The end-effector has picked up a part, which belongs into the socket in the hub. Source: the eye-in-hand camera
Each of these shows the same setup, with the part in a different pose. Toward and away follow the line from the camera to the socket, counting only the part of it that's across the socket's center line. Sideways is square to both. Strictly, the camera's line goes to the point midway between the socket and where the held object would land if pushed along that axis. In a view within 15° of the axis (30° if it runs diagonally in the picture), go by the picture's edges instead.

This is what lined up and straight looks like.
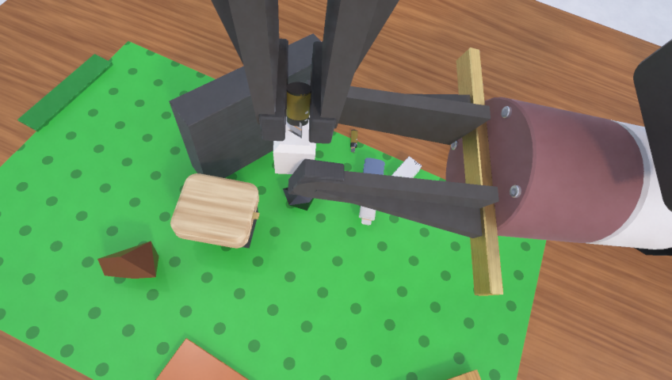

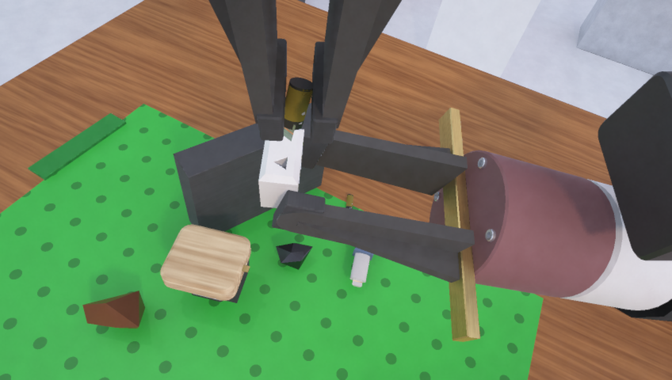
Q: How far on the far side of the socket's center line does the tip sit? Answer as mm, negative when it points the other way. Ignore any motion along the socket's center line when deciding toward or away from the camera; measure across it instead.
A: 1.2

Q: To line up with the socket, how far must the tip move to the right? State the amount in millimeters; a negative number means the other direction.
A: -1.8

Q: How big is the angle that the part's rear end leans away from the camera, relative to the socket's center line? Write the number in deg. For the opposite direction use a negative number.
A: -1
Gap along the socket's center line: 16.0 mm

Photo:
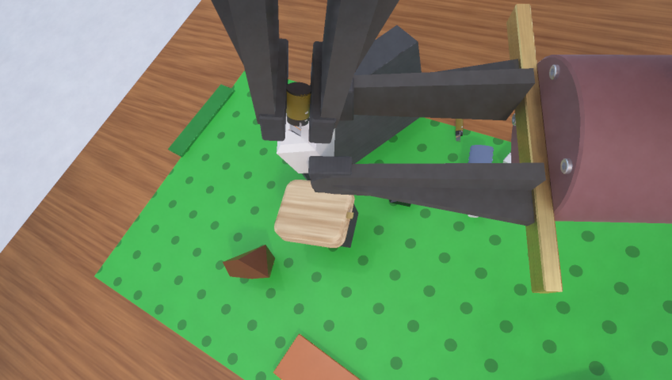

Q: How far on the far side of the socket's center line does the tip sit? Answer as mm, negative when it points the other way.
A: -1.2

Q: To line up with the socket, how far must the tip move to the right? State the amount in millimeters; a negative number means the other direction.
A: -0.1

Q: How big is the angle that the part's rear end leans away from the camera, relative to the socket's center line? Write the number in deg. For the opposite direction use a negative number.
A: -13
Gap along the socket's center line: 1.5 mm

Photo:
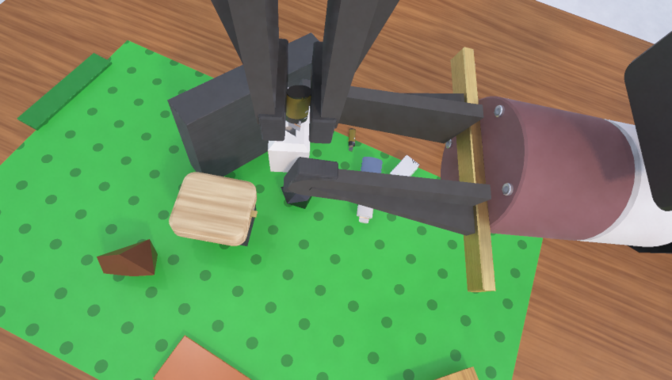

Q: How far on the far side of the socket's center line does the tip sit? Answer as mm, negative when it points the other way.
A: 0.0

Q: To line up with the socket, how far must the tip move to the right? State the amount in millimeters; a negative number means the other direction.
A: -1.3

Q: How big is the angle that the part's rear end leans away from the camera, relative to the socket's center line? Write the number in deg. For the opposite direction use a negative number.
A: -5
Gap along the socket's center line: 3.0 mm

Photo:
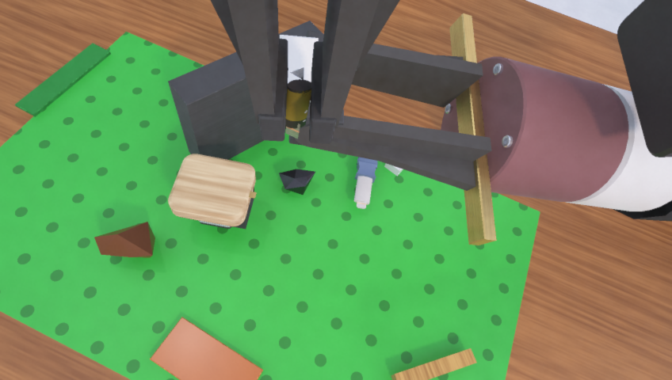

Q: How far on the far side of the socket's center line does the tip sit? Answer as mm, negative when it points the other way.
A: -23.6

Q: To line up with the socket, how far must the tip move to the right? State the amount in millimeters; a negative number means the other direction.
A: 0.7

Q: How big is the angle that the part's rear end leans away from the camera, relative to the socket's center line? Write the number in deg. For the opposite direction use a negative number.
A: 4
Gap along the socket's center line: 0.3 mm

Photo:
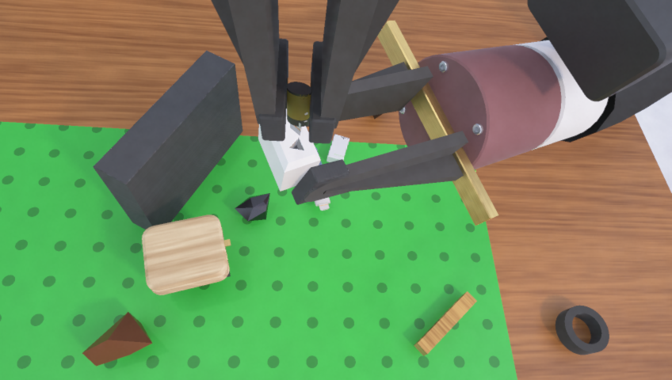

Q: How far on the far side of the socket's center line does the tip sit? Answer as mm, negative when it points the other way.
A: 0.5

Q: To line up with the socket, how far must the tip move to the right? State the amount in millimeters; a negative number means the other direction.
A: 1.2

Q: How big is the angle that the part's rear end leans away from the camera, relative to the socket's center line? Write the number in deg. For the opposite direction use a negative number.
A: -3
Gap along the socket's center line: 11.0 mm

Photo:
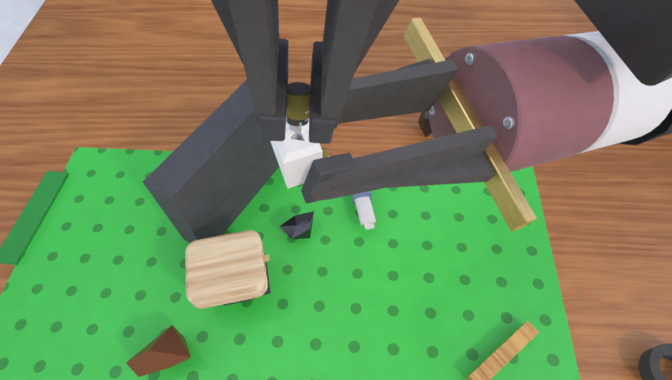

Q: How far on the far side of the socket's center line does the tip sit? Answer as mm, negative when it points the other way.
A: 0.1

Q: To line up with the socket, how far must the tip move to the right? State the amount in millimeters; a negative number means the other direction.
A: -0.1

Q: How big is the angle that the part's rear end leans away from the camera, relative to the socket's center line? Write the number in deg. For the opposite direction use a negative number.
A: -6
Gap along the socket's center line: 3.9 mm

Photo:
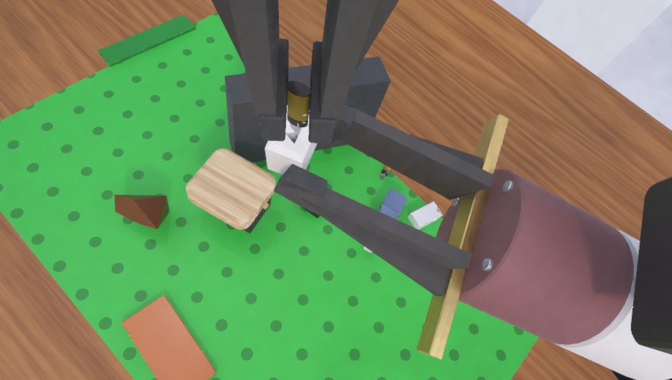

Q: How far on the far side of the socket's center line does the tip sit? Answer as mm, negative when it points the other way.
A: -1.0

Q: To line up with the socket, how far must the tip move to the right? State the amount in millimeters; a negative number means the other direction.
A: -1.3

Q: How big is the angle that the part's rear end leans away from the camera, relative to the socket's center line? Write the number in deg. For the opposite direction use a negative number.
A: 0
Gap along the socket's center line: 7.8 mm
